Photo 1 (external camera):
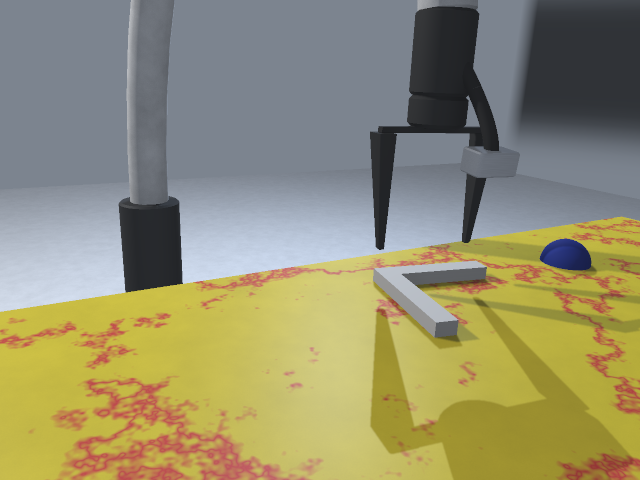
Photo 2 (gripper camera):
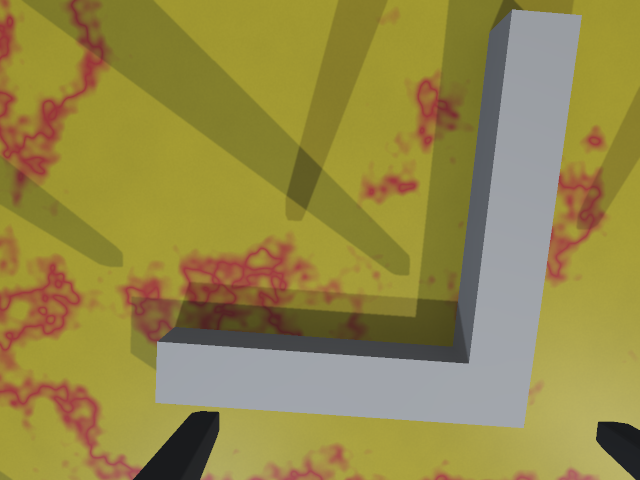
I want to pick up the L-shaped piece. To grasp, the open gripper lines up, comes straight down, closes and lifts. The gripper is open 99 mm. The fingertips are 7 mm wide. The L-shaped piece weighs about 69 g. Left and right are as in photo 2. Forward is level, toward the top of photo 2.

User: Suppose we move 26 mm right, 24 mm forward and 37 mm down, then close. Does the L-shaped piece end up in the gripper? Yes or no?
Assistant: Yes

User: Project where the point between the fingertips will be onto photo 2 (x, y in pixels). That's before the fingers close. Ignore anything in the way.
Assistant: (454, 298)

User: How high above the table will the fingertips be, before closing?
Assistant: 5 mm
